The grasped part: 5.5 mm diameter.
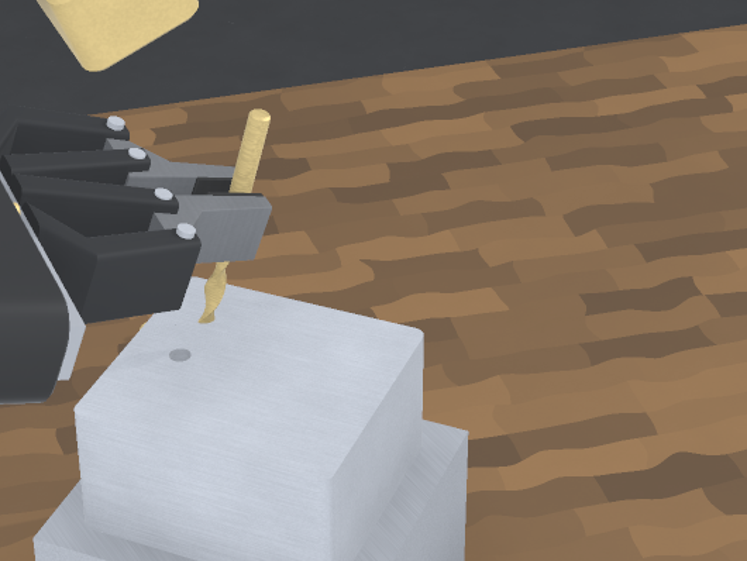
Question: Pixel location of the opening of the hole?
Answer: (180, 355)
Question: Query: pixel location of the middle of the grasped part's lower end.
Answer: (206, 320)
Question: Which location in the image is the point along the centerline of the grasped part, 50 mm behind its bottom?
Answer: (248, 160)
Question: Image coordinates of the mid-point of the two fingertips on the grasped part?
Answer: (248, 213)
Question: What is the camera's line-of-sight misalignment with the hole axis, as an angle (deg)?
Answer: 54 degrees
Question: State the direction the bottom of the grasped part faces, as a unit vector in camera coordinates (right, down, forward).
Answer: [-0.20, 0.84, 0.50]
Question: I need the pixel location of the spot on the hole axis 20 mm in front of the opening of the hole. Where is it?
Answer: (176, 292)
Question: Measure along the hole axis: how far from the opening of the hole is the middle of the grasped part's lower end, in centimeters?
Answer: 0.8 cm
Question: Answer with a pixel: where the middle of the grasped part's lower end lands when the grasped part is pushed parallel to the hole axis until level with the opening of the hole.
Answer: (207, 344)
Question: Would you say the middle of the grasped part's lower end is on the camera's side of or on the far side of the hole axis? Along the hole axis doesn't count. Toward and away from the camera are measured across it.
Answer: far side
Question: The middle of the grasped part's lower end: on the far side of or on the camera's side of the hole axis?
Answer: far side
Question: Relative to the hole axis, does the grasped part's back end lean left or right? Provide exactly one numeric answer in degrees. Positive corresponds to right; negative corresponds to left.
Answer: 15
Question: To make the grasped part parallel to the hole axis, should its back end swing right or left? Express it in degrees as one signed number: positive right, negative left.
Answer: -15
